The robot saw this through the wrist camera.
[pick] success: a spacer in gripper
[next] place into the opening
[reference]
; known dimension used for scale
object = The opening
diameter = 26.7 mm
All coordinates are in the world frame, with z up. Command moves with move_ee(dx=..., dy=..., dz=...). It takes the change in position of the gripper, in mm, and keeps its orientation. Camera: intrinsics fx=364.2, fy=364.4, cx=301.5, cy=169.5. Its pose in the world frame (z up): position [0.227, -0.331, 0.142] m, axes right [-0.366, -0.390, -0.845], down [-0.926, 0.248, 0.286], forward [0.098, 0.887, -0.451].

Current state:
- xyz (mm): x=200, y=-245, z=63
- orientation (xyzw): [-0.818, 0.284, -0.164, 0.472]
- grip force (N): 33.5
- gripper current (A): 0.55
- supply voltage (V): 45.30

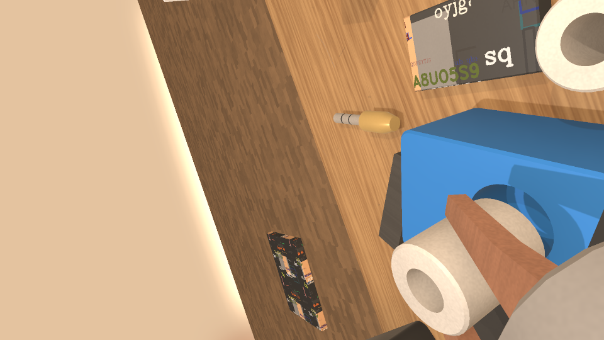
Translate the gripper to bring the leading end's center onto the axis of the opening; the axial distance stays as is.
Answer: move_ee(dx=2, dy=1, dz=0)

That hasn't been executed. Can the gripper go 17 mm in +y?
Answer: move_ee(dx=0, dy=17, dz=0)
